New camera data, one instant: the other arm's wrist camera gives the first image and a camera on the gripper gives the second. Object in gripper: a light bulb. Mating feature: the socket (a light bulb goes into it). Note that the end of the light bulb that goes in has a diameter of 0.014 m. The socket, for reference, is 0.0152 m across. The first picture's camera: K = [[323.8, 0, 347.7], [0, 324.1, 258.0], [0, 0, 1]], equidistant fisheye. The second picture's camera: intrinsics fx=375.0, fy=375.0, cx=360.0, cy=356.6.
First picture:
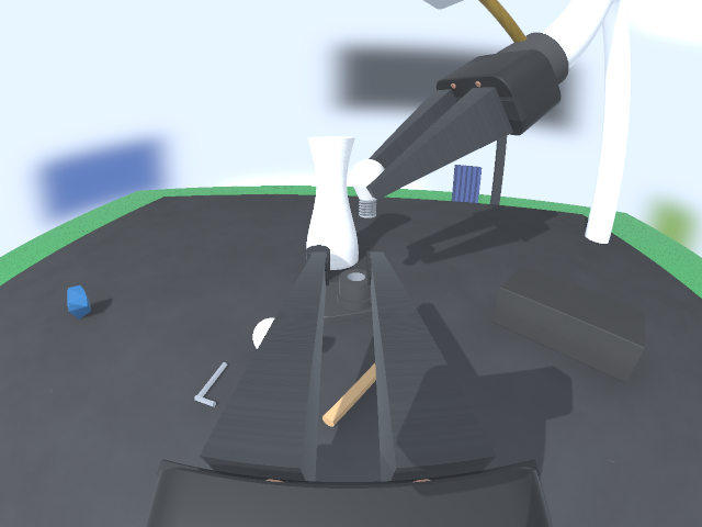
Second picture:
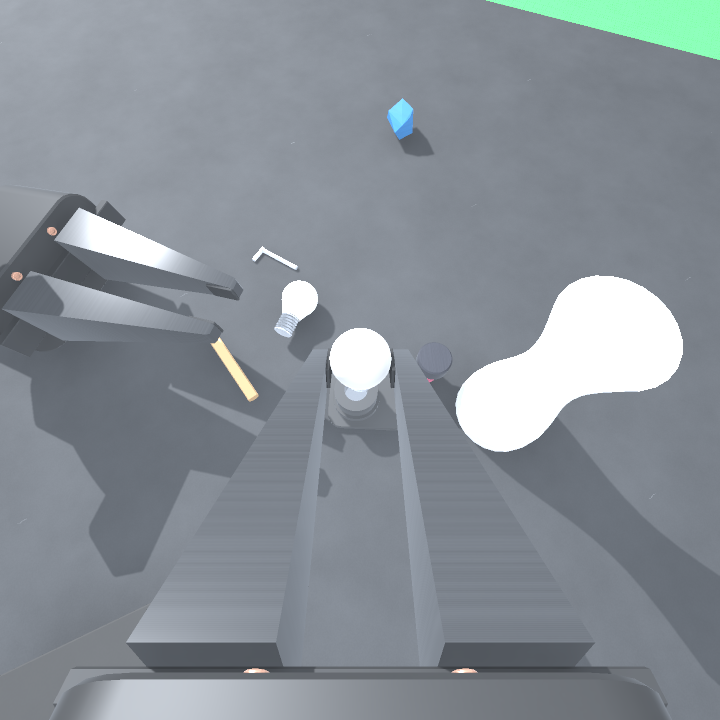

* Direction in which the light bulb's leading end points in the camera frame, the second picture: [0.00, 0.36, 0.93]
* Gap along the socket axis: 51 mm

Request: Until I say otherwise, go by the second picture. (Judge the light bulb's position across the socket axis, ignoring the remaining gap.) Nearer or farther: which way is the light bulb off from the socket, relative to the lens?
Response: Nearer

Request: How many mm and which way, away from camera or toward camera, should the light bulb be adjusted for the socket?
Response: 9 mm away from the camera.

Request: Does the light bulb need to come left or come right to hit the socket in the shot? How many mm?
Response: Left, 3 mm

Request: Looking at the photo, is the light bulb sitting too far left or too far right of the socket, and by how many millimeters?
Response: Too far right, 3 mm
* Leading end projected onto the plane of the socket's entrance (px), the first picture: (365, 273)
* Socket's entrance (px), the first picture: (356, 276)

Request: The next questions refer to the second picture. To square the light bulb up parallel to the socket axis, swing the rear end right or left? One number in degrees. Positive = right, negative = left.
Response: 0
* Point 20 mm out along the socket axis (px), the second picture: (355, 380)
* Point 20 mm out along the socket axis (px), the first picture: (356, 254)
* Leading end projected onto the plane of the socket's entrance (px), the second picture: (360, 403)
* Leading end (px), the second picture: (360, 379)
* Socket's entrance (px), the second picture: (356, 389)
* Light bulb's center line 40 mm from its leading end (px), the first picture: (368, 164)
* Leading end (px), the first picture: (367, 215)
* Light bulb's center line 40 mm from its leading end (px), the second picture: (360, 350)
